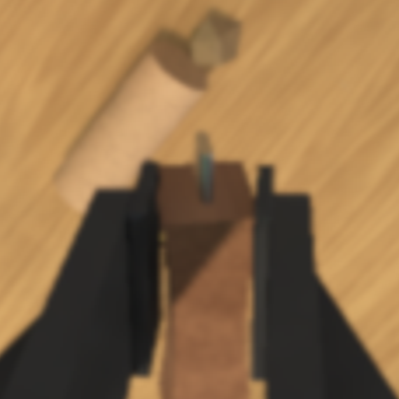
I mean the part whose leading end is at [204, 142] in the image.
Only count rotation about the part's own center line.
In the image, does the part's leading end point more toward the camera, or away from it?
Toward
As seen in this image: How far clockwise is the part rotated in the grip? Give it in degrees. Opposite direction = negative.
-12
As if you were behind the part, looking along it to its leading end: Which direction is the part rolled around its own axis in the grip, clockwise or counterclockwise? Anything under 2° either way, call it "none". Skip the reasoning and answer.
Clockwise
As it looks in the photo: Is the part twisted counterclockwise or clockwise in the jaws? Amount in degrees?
Counterclockwise, 12°
